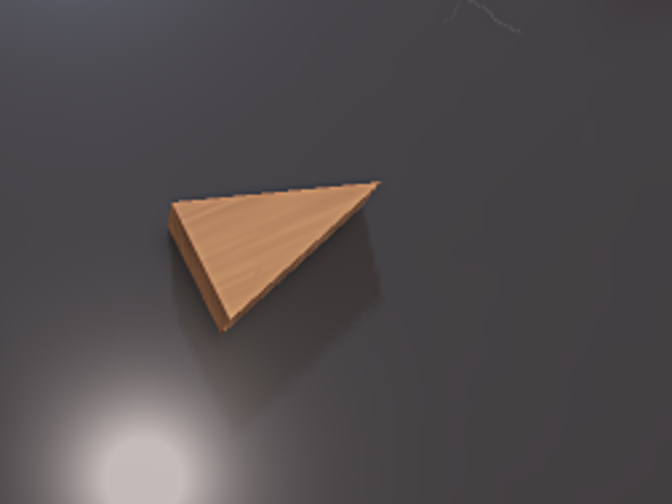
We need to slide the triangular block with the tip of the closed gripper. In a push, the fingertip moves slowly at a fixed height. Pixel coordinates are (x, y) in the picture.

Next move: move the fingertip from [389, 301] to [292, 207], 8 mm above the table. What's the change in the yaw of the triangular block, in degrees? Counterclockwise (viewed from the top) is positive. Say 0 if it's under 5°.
39
